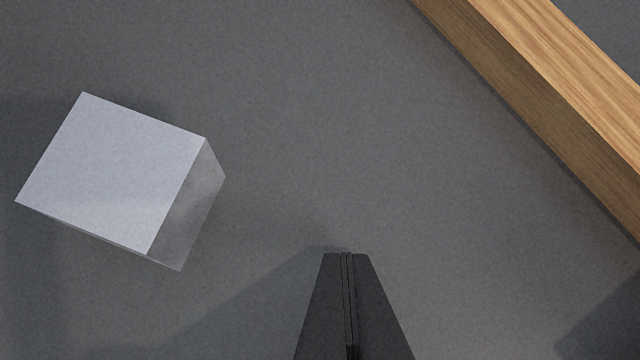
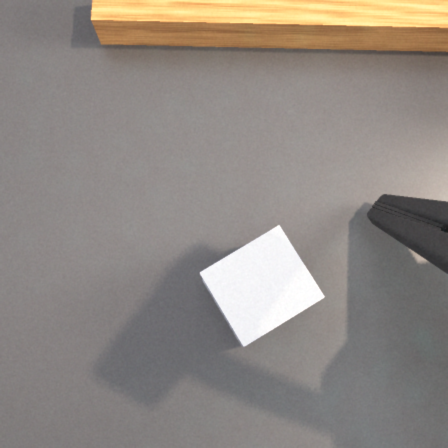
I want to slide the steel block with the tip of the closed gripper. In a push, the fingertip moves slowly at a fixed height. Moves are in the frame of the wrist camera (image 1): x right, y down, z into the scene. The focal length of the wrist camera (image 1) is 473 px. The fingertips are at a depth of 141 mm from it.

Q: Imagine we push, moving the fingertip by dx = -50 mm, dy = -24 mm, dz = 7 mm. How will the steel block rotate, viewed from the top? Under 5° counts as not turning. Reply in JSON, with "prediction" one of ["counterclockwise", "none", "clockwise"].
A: {"prediction": "counterclockwise"}

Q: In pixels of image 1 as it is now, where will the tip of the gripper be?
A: [183, 182]

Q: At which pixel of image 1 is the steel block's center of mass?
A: [134, 187]

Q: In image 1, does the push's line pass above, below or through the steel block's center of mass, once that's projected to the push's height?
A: Above it
